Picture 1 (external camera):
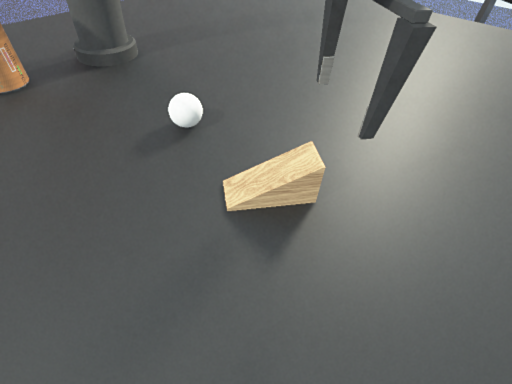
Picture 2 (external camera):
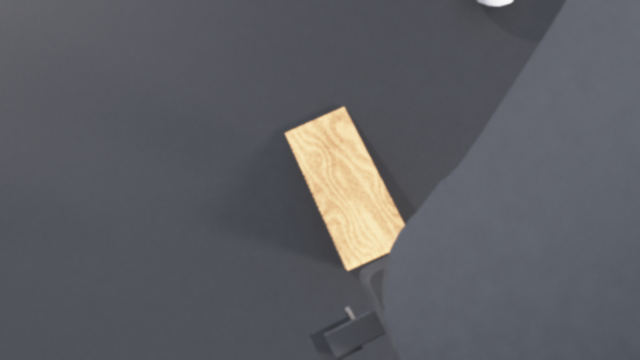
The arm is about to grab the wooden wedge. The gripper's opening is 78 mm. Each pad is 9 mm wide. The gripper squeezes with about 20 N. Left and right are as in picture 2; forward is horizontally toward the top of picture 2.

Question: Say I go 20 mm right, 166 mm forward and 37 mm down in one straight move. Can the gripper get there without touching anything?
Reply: Yes.
